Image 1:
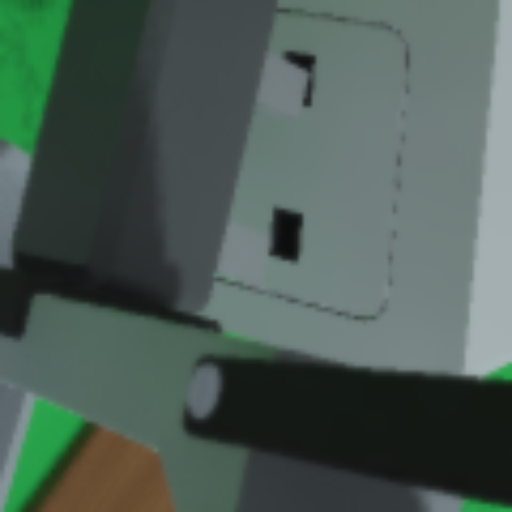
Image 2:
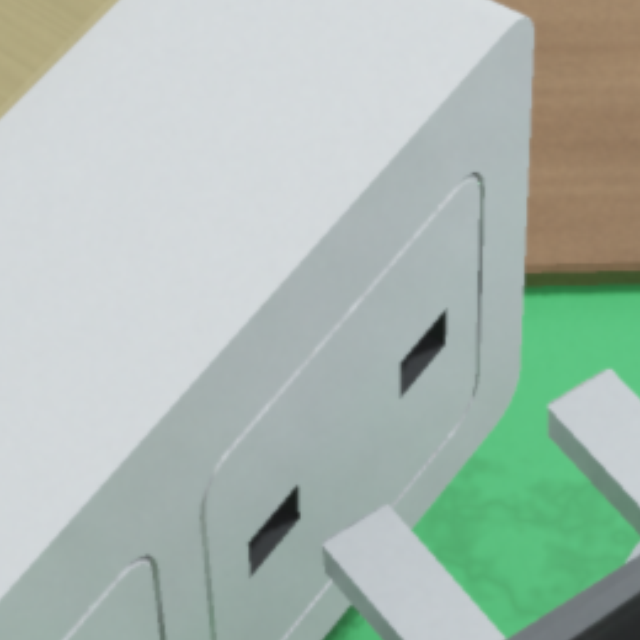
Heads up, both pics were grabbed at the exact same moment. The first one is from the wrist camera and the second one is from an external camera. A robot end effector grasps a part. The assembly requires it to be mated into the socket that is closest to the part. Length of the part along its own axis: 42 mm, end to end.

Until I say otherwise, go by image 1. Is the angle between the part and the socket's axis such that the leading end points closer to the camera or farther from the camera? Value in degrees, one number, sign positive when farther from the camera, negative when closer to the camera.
7.9

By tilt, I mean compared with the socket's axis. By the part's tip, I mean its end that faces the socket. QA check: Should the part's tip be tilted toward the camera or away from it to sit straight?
The tip should be tilted 7.9° toward the camera.

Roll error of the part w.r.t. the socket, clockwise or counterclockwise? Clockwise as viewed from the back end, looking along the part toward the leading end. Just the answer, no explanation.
counterclockwise

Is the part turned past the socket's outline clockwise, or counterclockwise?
counterclockwise

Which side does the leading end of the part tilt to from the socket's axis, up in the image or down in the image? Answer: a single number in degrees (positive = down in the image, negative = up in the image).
19.8

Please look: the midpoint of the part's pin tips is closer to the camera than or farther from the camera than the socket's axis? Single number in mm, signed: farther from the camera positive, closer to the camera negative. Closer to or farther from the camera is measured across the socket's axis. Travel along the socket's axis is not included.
-3.8

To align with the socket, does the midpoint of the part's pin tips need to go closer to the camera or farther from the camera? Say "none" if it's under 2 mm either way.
farther
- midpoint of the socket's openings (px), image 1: x=291, y=157
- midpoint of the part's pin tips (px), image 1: x=274, y=176
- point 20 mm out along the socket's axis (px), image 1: x=207, y=180
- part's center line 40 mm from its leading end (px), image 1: x=96, y=102
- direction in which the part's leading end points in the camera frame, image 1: [0.64, 0.25, 0.73]
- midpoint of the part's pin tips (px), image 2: x=465, y=465
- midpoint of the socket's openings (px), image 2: x=350, y=440
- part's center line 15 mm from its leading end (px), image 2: x=579, y=591
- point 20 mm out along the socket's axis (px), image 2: x=558, y=547
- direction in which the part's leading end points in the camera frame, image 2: [-0.58, -0.67, 0.46]
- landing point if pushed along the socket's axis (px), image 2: x=350, y=406
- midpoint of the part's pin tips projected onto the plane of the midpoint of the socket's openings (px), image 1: x=319, y=164
